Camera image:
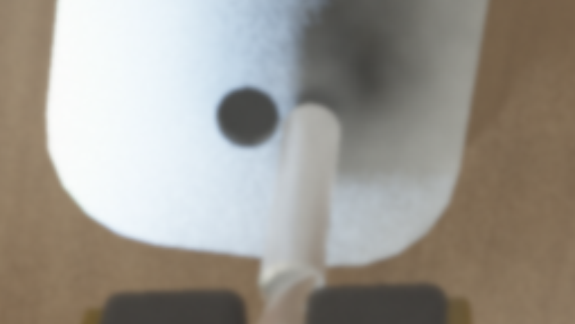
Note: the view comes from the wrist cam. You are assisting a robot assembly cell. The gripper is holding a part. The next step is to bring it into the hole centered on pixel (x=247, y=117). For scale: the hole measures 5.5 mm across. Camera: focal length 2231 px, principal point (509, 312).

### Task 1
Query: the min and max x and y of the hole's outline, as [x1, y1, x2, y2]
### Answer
[214, 85, 280, 149]

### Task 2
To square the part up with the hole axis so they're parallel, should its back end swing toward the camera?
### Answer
yes

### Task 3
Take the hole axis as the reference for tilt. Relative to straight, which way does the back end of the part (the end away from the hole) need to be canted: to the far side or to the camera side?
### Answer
Camera side

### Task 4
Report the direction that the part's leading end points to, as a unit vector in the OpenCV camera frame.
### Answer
[-0.02, -0.52, 0.85]

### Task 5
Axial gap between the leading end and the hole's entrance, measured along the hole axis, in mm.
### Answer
2.2 mm

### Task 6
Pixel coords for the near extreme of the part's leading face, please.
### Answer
(312, 107)

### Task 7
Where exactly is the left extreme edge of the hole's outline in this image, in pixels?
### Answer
(214, 115)

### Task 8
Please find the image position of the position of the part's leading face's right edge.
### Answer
(334, 129)

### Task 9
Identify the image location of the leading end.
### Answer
(311, 127)

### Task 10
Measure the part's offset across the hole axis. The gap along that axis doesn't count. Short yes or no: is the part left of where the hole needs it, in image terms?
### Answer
No

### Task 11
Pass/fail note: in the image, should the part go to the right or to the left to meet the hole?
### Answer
To the left

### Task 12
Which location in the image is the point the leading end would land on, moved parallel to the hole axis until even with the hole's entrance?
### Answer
(311, 120)

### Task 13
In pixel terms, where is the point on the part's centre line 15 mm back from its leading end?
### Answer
(300, 215)

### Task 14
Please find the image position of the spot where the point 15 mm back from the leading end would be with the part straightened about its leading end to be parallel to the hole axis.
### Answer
(310, 183)

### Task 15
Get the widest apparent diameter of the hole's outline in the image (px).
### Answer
66 px

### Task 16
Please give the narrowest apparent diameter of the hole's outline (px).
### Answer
63 px

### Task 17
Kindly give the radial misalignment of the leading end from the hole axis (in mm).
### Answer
5.4 mm
